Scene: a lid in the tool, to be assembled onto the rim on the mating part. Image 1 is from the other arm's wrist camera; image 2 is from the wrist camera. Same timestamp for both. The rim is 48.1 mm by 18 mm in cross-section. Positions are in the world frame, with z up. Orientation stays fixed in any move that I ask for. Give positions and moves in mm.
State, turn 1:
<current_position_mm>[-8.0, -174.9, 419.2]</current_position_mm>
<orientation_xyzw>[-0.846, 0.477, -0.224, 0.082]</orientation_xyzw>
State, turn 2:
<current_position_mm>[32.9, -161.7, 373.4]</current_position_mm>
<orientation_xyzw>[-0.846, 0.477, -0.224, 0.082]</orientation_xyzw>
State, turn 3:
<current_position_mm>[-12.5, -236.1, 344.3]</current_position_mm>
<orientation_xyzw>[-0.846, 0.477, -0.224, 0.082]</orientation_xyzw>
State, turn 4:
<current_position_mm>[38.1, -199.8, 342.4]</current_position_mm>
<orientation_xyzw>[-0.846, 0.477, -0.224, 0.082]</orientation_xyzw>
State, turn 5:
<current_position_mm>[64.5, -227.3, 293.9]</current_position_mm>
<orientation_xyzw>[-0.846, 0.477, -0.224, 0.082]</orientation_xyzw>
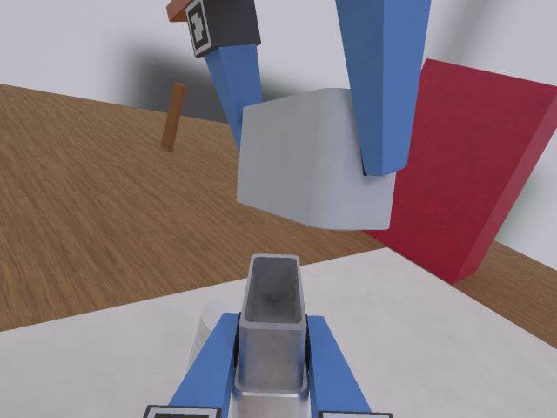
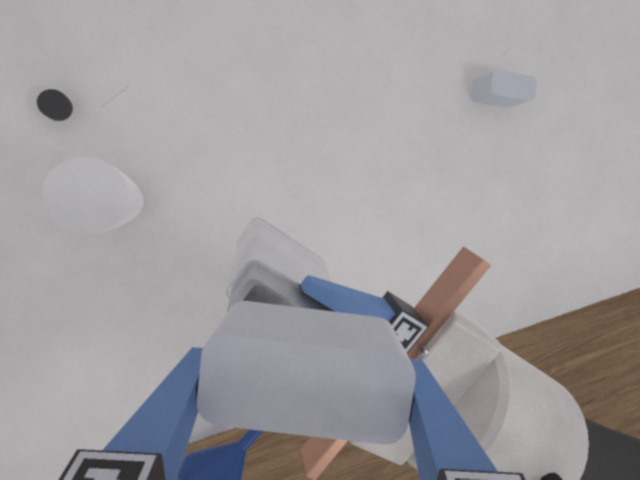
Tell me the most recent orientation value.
[-0.846, 0.477, -0.224, 0.082]
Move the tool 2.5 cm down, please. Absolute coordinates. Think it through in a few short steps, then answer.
Now at [64.5, -227.3, 293.9]
Move by [0.0, 0.0, -25.0]
x: 64.5 + 0.0 = 64.5
y: -227.3 + 0.0 = -227.3
z: 293.9 - 25.0 = 268.9
Answer: [64.5, -227.3, 268.9]
